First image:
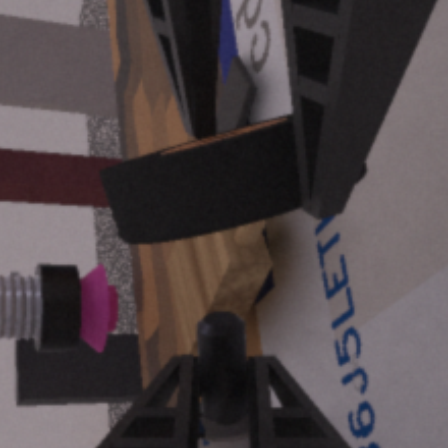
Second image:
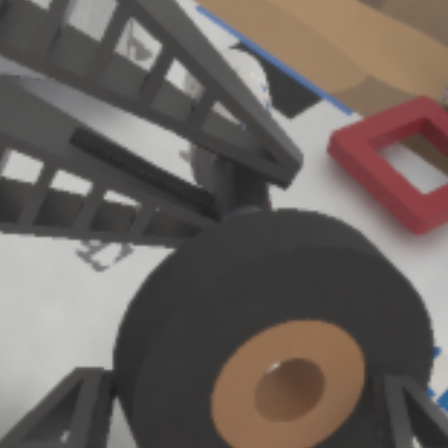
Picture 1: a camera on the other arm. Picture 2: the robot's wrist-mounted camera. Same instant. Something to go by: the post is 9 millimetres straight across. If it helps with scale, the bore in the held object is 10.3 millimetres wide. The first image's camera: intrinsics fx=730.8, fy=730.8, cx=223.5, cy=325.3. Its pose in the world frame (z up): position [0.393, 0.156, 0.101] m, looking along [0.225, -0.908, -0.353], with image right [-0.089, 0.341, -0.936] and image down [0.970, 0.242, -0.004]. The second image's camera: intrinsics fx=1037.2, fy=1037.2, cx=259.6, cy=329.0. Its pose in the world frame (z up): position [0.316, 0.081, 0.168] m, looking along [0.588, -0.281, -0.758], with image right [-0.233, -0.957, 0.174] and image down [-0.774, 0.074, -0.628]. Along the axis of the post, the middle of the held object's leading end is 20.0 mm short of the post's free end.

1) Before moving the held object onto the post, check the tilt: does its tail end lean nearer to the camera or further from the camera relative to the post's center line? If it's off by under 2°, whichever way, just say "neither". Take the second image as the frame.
Nearer

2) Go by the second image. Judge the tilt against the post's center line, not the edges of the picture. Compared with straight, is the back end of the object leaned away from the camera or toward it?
Toward the camera

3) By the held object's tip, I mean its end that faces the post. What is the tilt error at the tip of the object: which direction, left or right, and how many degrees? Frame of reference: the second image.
Left, 15°

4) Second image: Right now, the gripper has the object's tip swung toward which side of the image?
Left

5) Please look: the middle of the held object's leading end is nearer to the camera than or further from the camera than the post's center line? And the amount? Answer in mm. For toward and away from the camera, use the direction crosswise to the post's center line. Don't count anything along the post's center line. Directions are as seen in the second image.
Further, 5 mm

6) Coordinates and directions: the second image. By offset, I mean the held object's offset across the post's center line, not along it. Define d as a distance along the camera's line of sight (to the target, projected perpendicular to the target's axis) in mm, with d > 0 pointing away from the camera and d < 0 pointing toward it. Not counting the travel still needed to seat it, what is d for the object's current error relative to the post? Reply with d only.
5
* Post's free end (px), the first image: (220, 318)
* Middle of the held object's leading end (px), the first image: (242, 206)
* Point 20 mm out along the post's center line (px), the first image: (214, 211)
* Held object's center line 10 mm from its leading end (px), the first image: (227, 148)
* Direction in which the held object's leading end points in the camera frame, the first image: [0.26, 0.92, 0.28]
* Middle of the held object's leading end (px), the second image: (259, 344)
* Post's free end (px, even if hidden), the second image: (248, 235)
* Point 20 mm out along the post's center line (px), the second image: (260, 316)
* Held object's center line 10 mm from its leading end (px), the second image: (284, 382)
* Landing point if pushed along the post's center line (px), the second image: (247, 263)
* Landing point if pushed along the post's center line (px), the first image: (246, 311)
